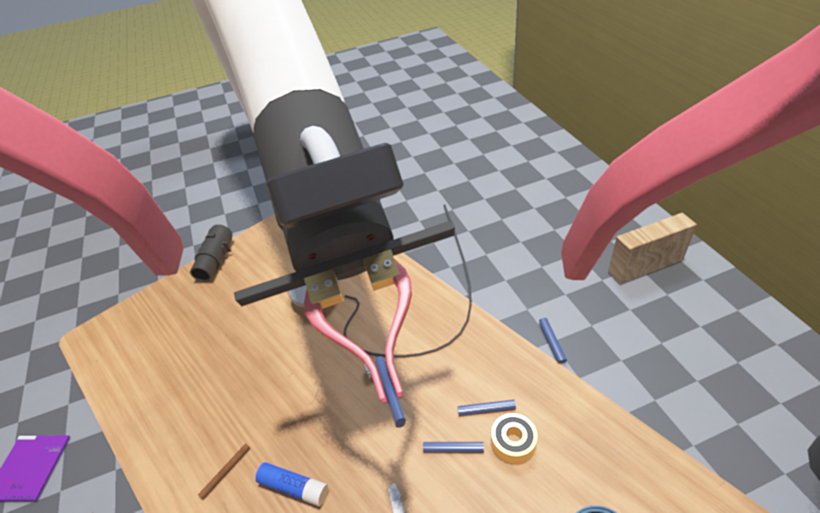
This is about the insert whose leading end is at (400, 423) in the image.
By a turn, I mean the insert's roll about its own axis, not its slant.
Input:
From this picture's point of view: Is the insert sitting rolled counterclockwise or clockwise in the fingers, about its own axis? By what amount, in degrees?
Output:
Clockwise, 19°
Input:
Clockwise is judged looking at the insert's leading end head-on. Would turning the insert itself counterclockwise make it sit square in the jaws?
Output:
Yes
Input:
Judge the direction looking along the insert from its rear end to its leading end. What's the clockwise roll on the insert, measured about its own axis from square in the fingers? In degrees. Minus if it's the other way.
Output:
-19
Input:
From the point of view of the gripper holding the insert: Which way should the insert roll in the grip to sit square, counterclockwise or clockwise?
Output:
Clockwise
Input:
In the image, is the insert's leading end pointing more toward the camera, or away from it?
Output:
Toward
